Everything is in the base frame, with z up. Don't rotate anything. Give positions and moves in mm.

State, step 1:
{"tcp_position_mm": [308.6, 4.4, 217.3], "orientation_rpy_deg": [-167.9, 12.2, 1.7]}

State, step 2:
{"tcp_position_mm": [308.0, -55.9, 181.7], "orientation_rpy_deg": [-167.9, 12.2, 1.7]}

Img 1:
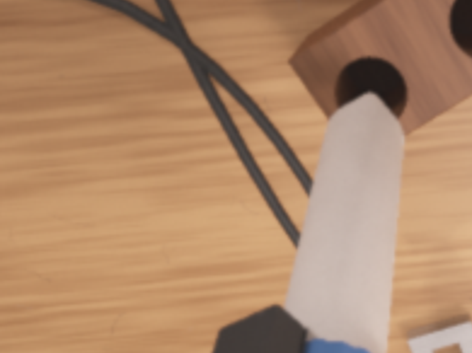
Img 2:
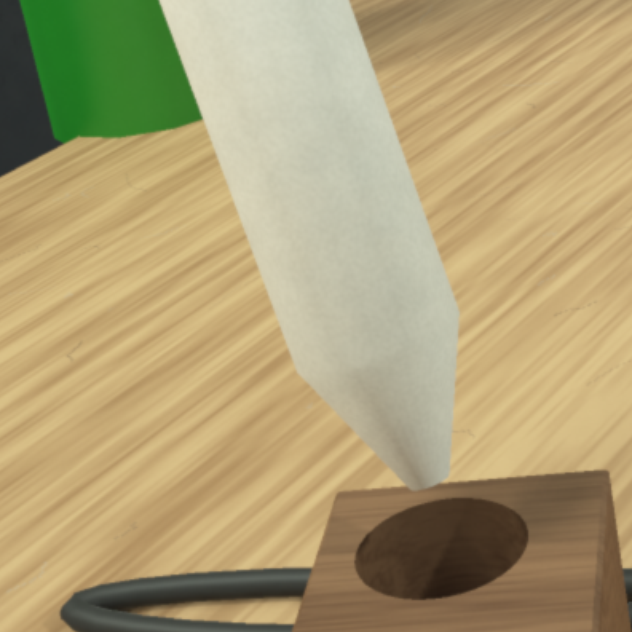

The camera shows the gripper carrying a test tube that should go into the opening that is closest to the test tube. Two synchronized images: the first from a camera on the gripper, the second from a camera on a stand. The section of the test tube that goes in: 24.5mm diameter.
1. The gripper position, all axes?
[308.0, -55.9, 181.7]

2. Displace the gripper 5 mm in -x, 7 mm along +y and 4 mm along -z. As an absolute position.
[303.0, -48.9, 177.7]
